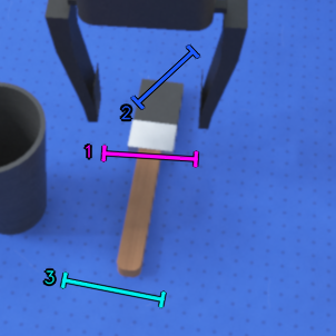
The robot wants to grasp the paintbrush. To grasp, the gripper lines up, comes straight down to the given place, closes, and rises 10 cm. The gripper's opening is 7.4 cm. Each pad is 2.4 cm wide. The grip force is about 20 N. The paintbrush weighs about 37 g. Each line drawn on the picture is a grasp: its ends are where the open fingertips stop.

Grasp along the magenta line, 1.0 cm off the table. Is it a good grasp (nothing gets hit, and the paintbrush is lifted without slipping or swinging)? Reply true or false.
true
